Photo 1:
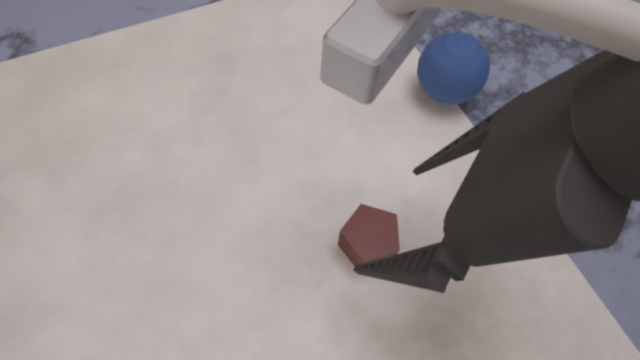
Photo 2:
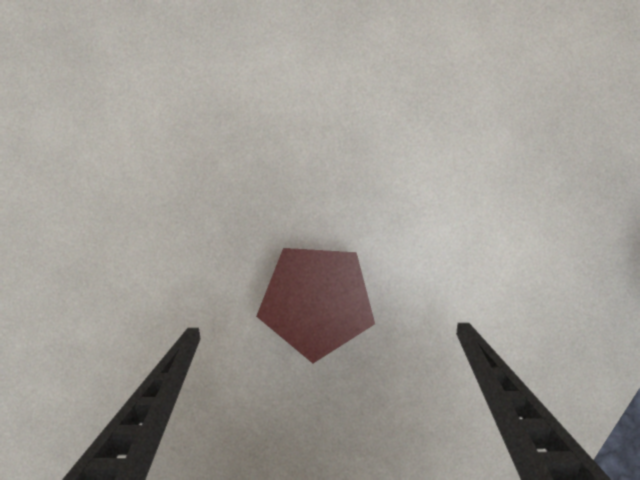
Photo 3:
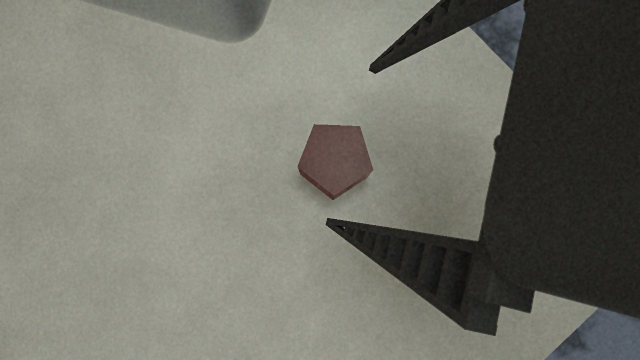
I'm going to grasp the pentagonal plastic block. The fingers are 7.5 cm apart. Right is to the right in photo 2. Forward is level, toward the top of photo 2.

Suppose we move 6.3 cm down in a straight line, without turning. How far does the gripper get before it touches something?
About 4.5 cm
